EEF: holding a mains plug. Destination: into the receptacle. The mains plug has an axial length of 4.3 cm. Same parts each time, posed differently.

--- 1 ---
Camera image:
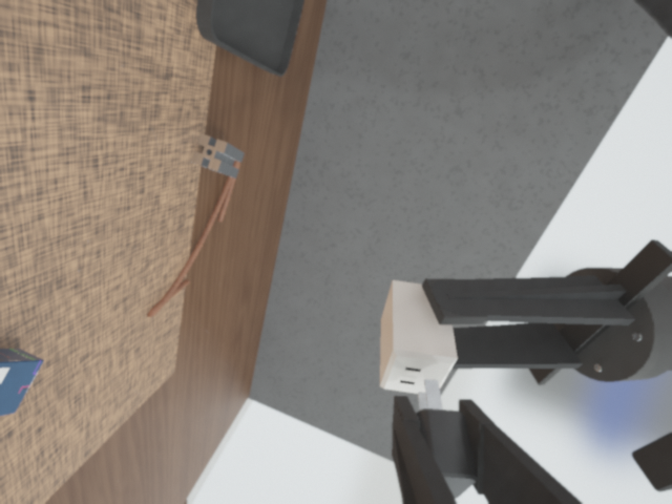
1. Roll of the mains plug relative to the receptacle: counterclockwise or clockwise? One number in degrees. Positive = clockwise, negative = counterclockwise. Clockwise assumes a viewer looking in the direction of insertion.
-1
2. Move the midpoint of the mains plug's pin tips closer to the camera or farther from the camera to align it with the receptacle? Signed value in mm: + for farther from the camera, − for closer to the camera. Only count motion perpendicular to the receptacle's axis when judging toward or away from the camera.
2.8
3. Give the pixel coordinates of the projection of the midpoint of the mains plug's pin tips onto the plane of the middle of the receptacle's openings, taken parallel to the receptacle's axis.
[426, 373]
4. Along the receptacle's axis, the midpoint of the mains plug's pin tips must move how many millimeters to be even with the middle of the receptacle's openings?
6.9 mm

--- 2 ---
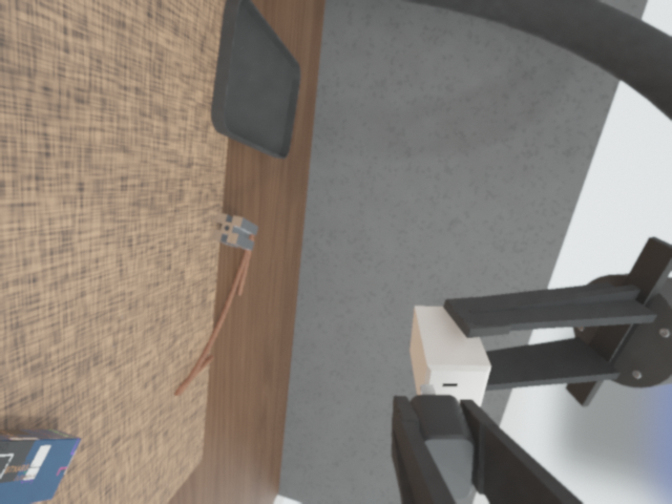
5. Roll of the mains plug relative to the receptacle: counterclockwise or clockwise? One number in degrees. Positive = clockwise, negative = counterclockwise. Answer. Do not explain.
-2
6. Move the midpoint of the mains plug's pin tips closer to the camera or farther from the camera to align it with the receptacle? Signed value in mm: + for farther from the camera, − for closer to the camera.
6.3
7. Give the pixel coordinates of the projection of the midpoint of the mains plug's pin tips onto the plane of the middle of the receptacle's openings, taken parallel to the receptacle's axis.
[424, 388]
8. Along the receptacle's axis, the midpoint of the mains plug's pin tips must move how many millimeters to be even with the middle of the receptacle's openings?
4.6 mm

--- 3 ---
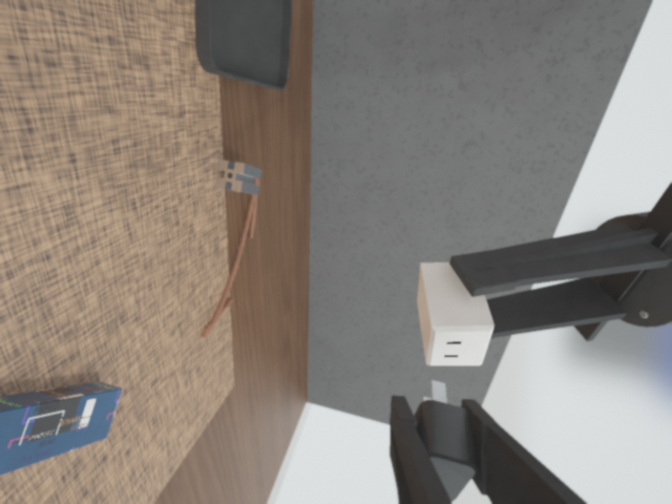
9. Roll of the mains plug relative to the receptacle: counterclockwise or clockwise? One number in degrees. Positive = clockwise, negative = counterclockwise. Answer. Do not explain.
15
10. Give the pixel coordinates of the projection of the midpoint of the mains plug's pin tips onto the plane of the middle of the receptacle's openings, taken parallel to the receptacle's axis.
[427, 349]
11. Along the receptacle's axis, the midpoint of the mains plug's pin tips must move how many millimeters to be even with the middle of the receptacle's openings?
22.9 mm

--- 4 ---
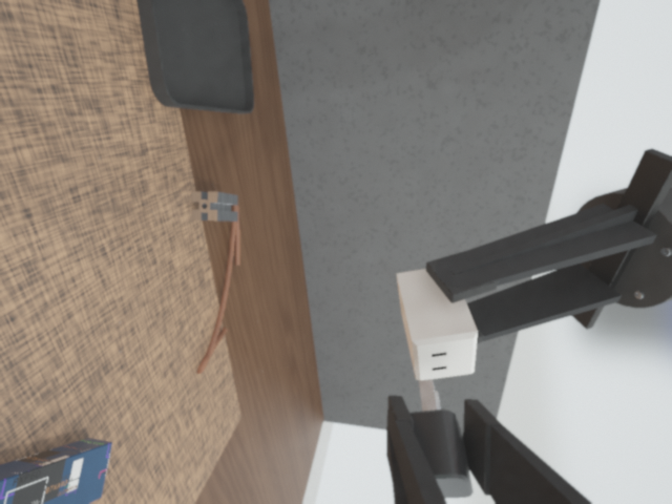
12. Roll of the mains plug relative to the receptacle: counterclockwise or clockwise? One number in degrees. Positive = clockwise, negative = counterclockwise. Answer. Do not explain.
-10
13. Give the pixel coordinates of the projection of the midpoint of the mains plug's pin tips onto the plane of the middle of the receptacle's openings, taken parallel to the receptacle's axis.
[423, 364]
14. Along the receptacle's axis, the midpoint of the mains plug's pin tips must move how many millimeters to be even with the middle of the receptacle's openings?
11.4 mm

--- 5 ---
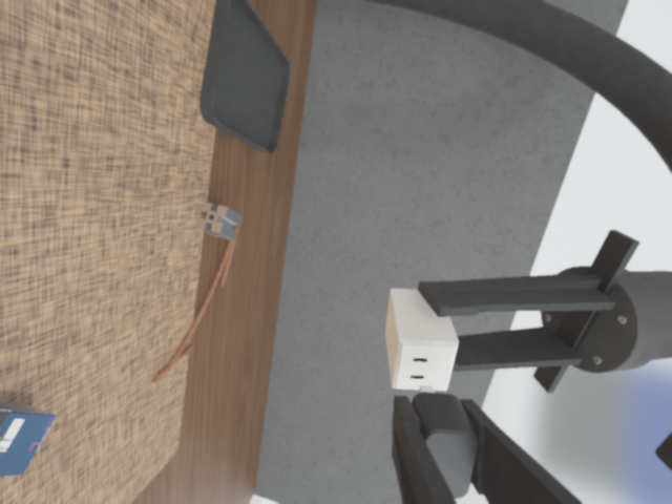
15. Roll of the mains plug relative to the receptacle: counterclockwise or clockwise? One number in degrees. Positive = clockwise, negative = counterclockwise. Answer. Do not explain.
4
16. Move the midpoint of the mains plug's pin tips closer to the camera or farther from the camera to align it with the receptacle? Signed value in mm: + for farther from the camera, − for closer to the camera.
-1.9
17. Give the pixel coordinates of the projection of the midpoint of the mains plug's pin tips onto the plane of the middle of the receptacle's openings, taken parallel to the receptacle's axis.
[418, 371]
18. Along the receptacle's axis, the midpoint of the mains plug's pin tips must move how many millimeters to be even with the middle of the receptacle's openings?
17.0 mm

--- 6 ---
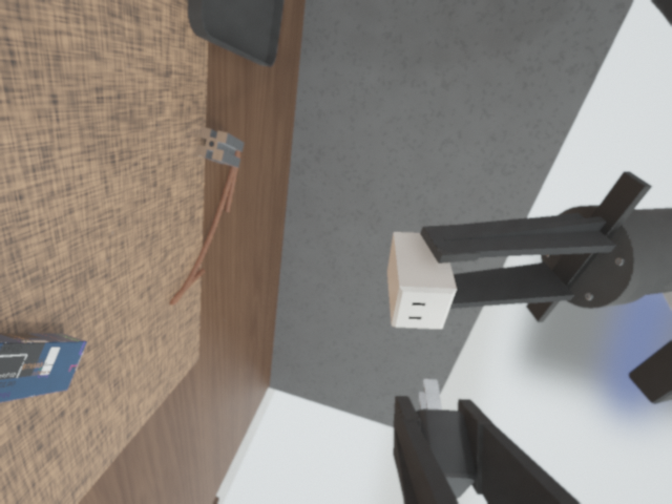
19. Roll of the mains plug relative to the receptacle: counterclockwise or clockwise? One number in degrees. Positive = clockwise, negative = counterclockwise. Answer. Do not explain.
0
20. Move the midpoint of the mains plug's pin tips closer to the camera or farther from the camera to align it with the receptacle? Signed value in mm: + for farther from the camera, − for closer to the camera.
0.0
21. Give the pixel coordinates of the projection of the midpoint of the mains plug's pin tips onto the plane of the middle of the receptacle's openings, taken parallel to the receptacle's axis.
[416, 311]
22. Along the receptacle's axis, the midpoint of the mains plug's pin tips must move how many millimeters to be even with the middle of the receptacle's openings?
44.8 mm

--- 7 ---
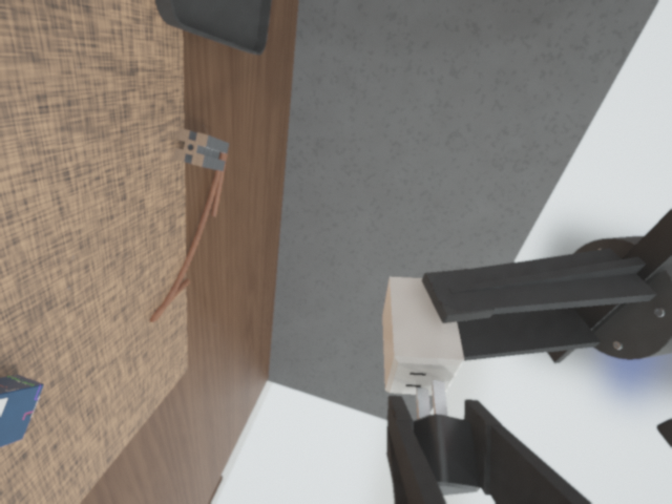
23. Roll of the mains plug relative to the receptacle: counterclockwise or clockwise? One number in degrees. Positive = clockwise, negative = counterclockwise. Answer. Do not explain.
23
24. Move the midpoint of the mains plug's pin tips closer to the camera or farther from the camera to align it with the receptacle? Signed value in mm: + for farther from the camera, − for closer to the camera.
-3.8
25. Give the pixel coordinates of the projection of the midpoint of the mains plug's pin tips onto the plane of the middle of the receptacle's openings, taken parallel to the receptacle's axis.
[429, 383]
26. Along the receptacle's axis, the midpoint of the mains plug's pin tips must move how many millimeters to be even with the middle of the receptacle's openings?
0.8 mm

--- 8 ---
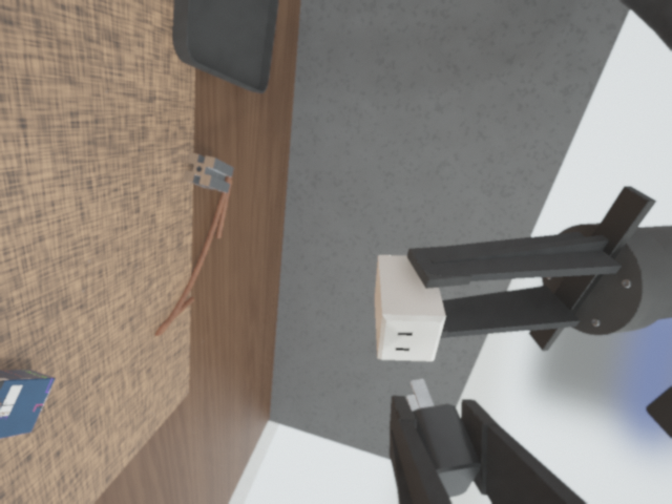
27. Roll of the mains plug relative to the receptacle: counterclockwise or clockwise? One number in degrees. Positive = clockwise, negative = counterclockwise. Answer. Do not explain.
1
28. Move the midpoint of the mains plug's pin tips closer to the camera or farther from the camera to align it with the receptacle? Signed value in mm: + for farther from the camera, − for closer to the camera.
-8.2
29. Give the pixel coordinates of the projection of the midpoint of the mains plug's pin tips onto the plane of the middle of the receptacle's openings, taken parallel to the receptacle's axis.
[409, 351]
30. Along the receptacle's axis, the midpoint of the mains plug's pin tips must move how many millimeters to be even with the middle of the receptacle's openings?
21.0 mm
